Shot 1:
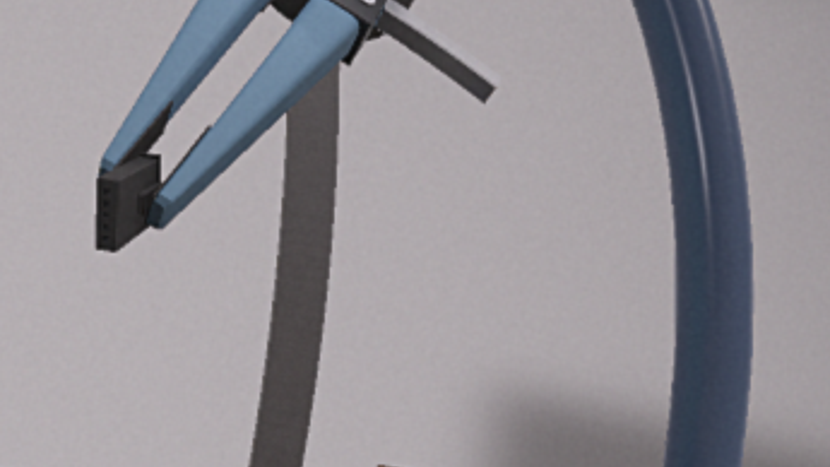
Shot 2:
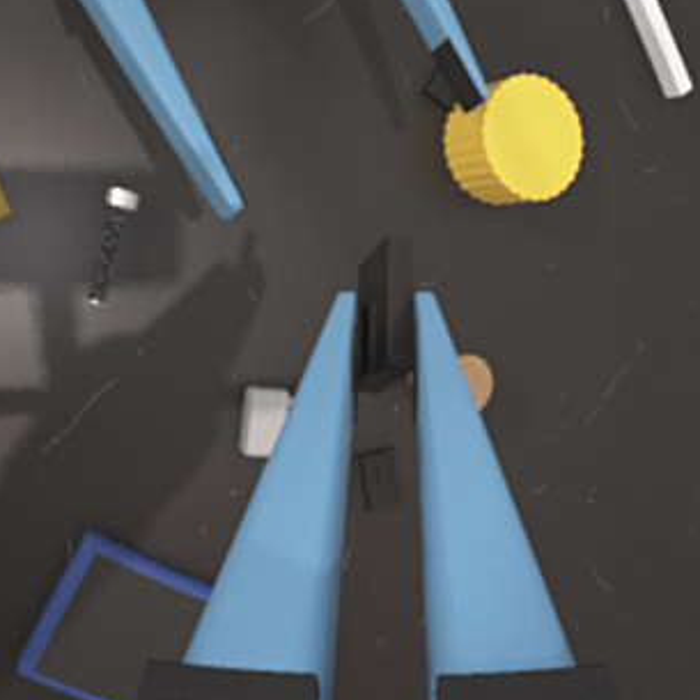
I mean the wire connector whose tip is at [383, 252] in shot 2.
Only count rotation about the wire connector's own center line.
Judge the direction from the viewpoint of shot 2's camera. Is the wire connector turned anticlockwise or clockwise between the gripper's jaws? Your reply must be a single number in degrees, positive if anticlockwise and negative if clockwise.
-25
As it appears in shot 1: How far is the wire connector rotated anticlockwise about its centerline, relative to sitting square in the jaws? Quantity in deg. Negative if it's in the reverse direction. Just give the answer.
25
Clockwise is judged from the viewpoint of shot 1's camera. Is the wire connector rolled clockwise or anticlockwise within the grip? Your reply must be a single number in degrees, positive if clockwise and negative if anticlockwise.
-25
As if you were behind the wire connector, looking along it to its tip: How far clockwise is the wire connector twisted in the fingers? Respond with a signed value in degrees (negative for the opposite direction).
25
